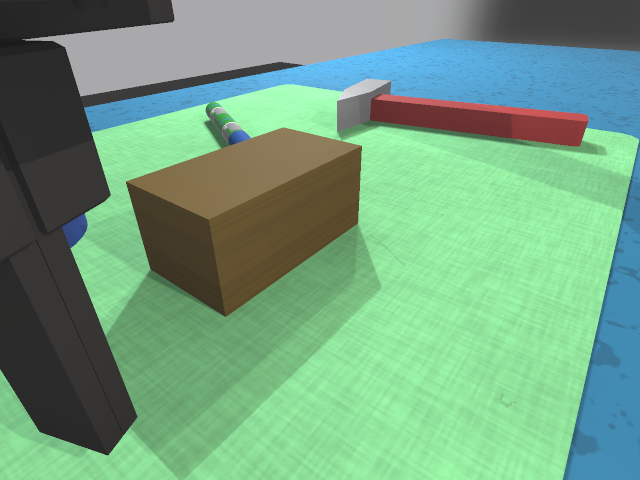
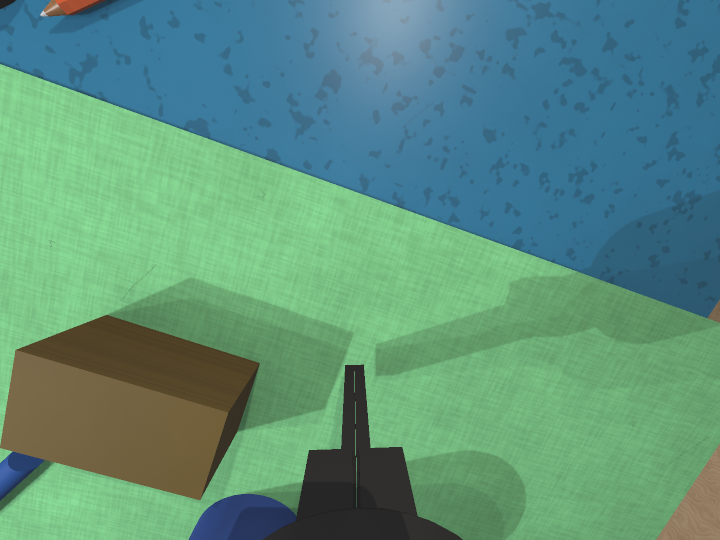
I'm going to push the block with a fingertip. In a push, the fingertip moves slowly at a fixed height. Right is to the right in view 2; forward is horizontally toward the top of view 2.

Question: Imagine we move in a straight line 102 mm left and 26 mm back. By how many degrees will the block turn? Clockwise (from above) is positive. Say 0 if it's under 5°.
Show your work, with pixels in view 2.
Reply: The push goes from (354, 381) to (178, 424).
In view 2, it goes mostly left.
The center of mass is at (149, 399). Projected to the push's height, it's at (159, 389).
The push's line passes below the center of mass.
Pushing left, below the center of mass, turns it clockwise.
Answer: 17

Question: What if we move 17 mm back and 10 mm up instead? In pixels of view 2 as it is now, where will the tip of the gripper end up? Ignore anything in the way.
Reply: (355, 419)

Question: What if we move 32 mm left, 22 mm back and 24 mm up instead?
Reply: (290, 451)
